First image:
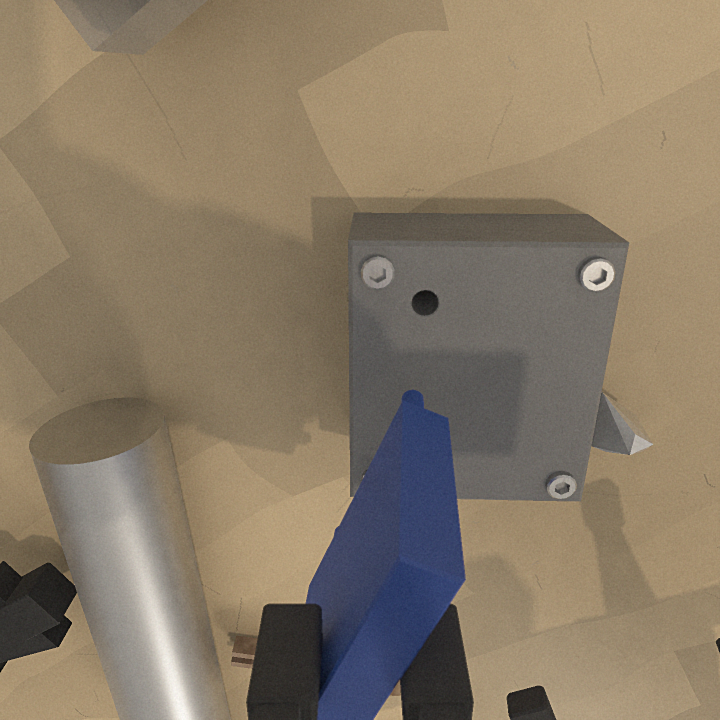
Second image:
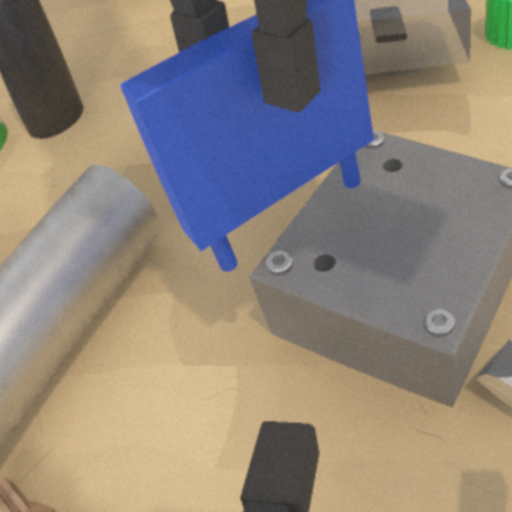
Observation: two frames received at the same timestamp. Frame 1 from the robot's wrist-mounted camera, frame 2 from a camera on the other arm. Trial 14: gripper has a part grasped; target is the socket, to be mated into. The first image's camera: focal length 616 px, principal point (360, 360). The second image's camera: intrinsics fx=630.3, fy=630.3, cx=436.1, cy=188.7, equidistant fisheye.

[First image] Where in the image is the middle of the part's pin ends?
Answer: (376, 468)

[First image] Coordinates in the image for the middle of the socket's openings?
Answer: (421, 386)

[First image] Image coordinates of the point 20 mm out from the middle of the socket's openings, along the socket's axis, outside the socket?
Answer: (427, 440)

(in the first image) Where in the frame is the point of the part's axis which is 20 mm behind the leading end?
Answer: (370, 535)

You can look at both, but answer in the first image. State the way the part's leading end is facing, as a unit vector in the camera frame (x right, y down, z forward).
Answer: [0.07, -0.42, 0.90]

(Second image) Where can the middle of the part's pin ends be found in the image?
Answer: (293, 223)

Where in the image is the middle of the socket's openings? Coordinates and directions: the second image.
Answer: (360, 210)

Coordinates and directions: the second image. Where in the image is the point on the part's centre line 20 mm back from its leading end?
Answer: (273, 157)

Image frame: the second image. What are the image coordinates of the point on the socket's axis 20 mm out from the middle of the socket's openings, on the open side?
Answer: (351, 148)

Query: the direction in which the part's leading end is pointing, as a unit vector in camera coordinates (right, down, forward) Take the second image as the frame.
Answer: [0.05, 0.72, 0.69]

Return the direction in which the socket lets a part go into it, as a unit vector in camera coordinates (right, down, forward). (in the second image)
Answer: [0.01, 0.71, 0.70]

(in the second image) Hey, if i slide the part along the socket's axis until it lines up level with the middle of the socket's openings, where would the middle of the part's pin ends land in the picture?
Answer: (298, 242)

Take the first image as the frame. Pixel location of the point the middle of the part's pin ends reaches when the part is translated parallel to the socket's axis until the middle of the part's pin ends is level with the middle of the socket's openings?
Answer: (376, 449)

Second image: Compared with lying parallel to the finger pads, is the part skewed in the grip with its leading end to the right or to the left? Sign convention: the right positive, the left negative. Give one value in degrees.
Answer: +4

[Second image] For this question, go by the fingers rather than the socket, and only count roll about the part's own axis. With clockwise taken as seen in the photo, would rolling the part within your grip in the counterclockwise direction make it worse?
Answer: No

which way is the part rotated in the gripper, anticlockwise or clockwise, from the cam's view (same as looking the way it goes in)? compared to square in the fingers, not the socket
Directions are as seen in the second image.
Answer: clockwise

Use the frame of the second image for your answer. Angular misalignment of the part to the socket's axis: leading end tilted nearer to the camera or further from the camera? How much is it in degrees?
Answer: Nearer, 1°

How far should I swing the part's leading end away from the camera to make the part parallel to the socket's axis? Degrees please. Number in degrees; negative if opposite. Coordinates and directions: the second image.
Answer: +1

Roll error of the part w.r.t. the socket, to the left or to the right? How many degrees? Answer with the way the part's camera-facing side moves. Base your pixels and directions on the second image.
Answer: Left, 22°

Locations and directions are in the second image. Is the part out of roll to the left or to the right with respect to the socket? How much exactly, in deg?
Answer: Left, 22°

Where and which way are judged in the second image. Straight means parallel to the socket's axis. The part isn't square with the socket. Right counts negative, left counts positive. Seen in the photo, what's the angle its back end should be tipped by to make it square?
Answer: -2°

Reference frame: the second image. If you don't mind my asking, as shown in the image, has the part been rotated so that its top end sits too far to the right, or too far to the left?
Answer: Its top end sits 2° too far to the left.

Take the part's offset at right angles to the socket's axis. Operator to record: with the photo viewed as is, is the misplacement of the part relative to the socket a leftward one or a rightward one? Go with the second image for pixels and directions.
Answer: Leftward

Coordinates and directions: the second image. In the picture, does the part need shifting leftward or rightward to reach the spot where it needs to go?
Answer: It needs shifting rightward.

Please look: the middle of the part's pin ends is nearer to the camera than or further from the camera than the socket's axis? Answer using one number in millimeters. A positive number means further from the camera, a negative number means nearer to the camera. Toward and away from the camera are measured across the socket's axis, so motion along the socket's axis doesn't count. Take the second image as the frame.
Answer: -6.4

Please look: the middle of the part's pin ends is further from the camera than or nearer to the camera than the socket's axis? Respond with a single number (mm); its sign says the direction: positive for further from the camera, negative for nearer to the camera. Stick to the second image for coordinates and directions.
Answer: -6.4

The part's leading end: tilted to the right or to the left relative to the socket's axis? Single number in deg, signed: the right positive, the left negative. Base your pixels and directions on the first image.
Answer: +2

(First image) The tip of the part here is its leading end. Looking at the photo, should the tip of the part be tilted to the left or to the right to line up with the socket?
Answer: To the left.

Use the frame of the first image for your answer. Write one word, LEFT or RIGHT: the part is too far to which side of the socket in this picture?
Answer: LEFT

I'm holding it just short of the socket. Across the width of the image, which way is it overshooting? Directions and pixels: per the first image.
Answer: To the left.
